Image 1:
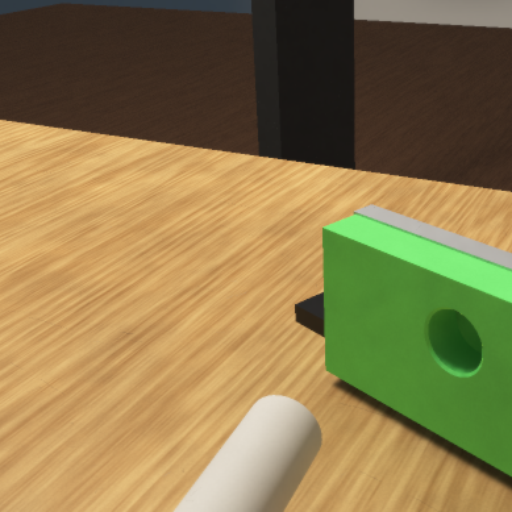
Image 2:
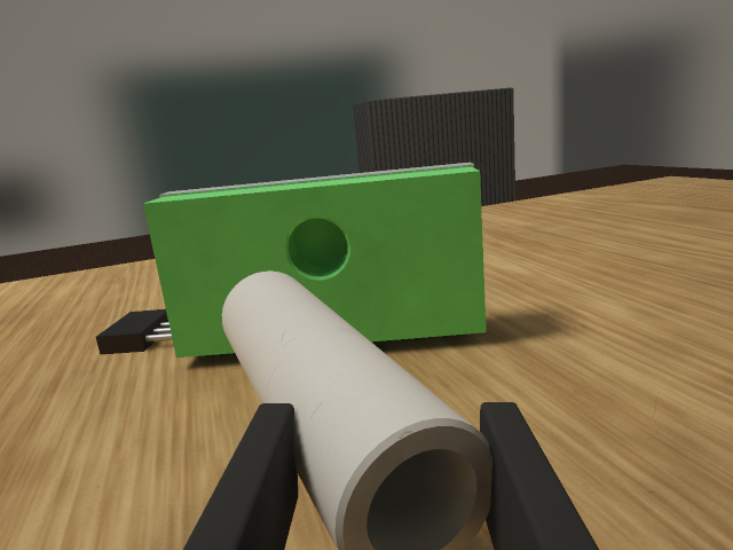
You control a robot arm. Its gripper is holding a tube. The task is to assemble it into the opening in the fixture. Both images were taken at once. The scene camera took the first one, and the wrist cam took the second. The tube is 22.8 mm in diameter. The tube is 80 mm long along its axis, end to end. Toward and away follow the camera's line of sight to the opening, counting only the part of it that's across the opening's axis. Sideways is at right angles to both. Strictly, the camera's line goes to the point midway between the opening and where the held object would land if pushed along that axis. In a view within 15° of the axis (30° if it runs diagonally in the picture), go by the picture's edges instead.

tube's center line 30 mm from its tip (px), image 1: (237, 500)
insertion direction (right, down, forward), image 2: [0.02, -0.28, 0.96]
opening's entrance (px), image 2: (317, 248)
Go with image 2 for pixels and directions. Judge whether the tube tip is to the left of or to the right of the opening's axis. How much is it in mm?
left, 4.0 mm
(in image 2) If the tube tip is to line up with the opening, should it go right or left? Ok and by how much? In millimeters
right, 4.0 mm
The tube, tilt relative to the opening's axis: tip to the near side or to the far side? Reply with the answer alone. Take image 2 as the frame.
far side
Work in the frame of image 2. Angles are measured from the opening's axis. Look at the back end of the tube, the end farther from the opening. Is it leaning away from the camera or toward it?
Toward it
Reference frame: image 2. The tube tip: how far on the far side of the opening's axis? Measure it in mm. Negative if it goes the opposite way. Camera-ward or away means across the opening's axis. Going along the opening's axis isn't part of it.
3.1
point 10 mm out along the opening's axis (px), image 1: (433, 353)
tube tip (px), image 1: (285, 429)
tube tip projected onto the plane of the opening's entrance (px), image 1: (440, 337)
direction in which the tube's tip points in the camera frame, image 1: [0.36, -0.36, 0.86]
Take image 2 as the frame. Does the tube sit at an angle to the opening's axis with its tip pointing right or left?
left
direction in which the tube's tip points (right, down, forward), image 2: [-0.41, -0.23, 0.88]
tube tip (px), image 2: (267, 314)
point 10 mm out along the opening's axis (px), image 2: (314, 254)
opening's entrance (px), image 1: (452, 342)
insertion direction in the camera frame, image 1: [0.73, -0.26, 0.64]
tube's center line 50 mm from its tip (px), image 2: (337, 400)
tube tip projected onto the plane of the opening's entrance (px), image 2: (304, 250)
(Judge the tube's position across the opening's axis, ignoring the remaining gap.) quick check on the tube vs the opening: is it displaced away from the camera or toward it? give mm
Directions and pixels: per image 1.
away from the camera, 3.8 mm
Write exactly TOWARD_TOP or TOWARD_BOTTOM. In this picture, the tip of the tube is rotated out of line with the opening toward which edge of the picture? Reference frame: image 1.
TOWARD_TOP
